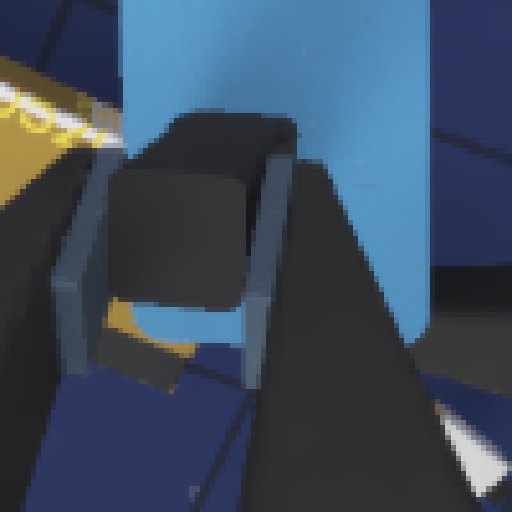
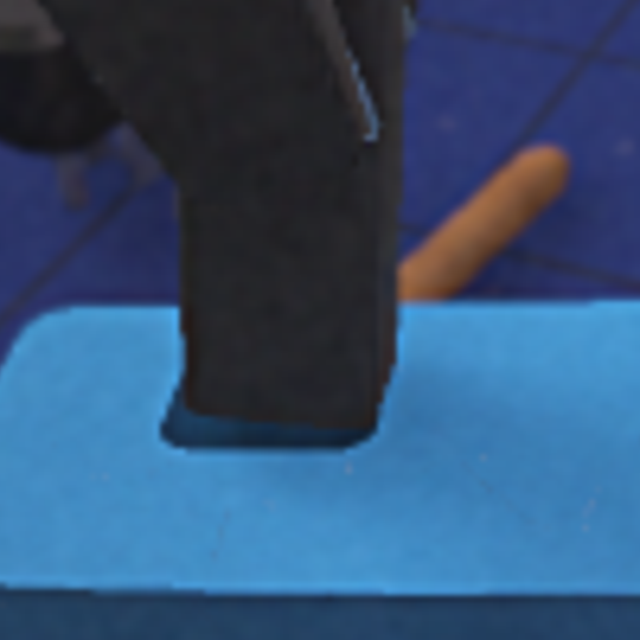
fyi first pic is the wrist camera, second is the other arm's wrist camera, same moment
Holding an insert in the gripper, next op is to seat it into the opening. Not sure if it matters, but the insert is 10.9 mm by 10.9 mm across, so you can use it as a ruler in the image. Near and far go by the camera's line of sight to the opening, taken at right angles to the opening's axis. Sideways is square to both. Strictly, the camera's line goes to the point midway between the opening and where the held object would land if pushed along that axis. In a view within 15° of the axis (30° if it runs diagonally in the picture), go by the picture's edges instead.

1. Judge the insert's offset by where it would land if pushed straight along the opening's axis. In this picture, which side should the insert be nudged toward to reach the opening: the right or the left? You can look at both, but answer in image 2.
It should be nudged toward the left.
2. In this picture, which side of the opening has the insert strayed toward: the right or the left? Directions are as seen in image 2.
It has strayed toward the right.
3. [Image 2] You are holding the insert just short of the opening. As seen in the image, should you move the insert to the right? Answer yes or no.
No
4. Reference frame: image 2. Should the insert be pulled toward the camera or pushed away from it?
pushed
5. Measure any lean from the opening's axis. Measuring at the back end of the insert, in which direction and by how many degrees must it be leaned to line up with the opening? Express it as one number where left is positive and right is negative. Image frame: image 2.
+6°
